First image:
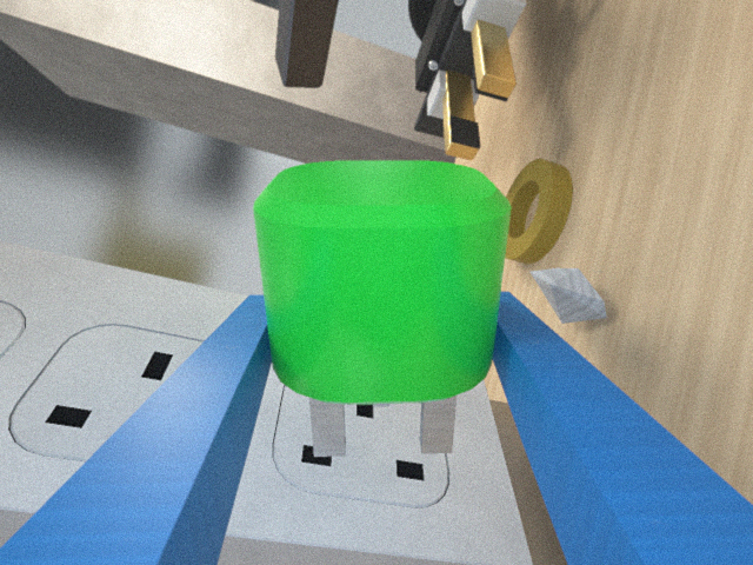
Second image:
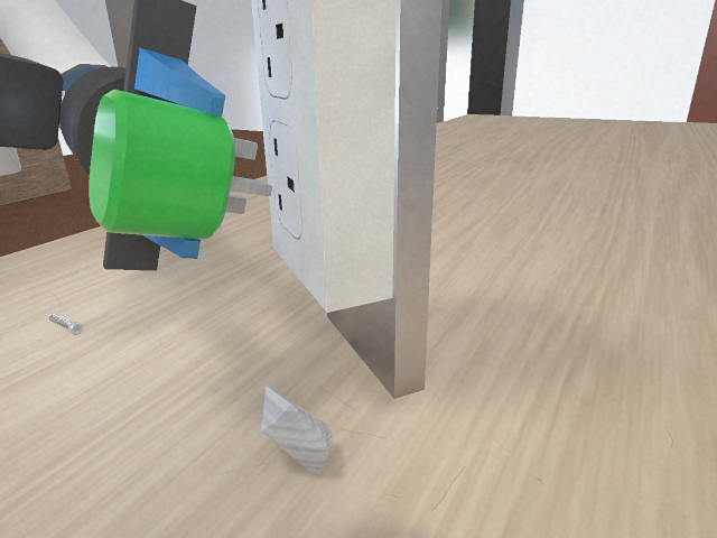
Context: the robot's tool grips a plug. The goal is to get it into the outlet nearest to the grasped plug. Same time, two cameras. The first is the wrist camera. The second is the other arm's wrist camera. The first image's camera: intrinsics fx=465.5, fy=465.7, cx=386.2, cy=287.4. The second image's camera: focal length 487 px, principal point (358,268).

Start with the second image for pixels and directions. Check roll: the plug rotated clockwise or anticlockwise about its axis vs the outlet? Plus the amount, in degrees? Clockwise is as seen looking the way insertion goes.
1° clockwise
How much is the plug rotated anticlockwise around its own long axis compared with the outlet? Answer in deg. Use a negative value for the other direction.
-1
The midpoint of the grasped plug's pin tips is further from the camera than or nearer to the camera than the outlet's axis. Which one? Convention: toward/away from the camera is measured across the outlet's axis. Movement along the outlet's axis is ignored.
Further
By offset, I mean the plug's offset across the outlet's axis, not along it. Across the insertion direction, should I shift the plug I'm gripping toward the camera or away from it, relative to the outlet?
I should shift it toward the camera.
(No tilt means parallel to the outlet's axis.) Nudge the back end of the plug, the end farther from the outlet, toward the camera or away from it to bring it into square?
Away from it
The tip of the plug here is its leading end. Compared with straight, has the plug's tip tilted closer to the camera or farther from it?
Farther from the camera.
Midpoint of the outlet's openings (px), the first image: (364,428)
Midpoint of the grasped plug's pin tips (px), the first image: (381,418)
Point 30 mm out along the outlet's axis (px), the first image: (405,340)
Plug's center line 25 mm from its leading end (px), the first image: (381,322)
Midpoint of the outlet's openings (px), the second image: (284,180)
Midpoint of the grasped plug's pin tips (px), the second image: (259,184)
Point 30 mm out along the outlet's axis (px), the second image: (203,189)
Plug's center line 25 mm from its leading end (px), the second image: (194,173)
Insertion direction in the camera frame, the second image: [0.91, -0.18, 0.37]
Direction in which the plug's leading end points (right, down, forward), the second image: [0.79, 0.04, 0.62]
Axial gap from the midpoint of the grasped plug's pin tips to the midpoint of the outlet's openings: 9.1 mm
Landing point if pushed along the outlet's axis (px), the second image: (282,181)
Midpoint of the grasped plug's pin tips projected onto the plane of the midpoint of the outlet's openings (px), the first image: (370,442)
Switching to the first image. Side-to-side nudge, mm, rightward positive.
-2.6 mm
